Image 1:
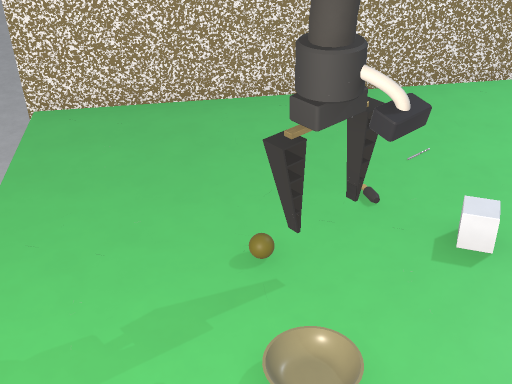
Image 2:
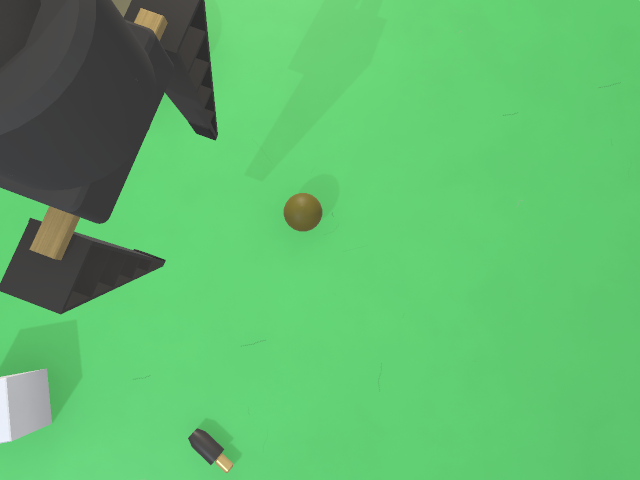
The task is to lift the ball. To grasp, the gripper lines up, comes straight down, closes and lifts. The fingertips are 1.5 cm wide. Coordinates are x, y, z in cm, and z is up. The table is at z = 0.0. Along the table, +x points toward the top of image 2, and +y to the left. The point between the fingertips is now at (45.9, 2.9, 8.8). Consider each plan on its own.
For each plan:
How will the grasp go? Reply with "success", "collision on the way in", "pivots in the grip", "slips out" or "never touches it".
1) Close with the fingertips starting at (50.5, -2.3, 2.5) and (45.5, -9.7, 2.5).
slips out
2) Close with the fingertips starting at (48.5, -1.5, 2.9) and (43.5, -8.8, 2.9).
slips out
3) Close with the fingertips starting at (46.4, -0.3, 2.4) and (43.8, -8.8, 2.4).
slips out
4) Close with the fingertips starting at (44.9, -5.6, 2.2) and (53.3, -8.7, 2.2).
collision on the way in
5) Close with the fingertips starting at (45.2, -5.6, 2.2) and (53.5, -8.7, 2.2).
collision on the way in
